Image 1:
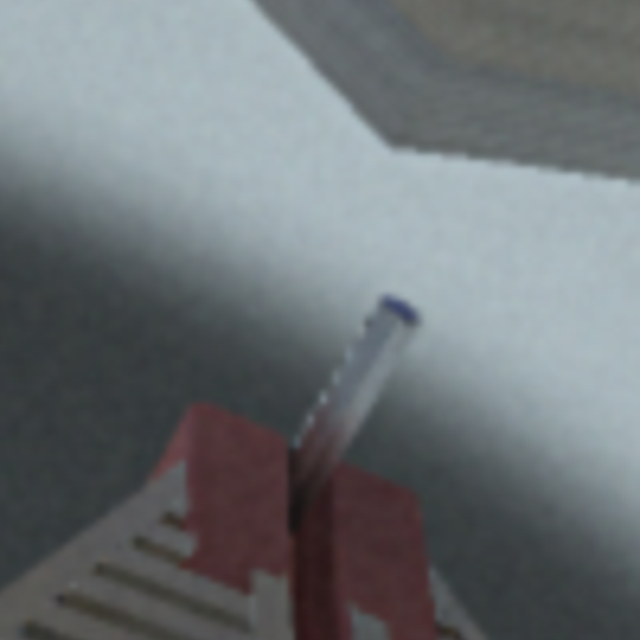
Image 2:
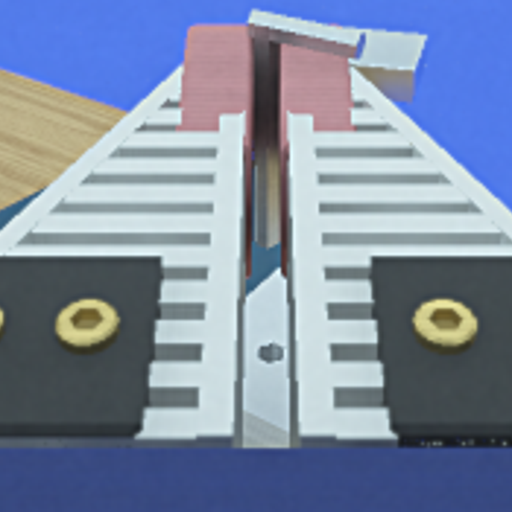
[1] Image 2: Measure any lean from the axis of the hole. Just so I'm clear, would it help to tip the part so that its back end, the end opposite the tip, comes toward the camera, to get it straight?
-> No

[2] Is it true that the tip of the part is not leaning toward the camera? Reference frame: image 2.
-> Yes

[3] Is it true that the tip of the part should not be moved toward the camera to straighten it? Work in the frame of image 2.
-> No
